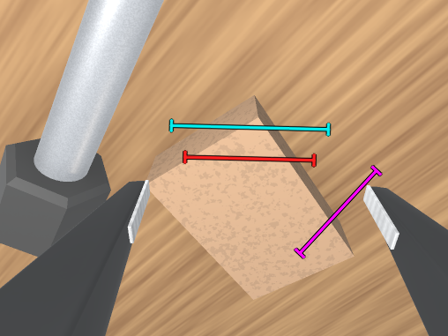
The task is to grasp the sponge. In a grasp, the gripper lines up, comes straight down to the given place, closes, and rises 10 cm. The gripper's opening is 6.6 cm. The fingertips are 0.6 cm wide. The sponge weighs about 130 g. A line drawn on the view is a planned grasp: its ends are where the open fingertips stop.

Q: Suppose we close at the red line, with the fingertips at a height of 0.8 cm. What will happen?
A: A finger hits the sponge on the way in.
